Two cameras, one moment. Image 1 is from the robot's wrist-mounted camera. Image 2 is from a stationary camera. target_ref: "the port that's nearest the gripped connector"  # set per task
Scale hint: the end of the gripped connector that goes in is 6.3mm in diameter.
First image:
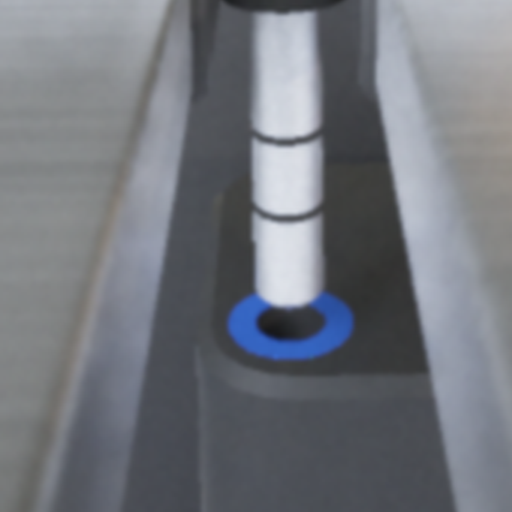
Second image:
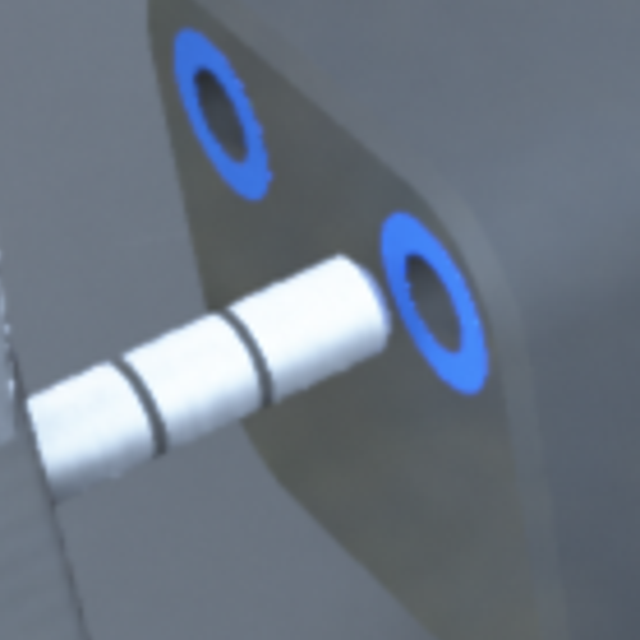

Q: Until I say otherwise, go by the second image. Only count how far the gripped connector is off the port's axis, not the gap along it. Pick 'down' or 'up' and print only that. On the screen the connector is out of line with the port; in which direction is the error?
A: up
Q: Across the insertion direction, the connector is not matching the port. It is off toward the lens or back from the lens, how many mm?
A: Toward the lens, 1.6 mm.
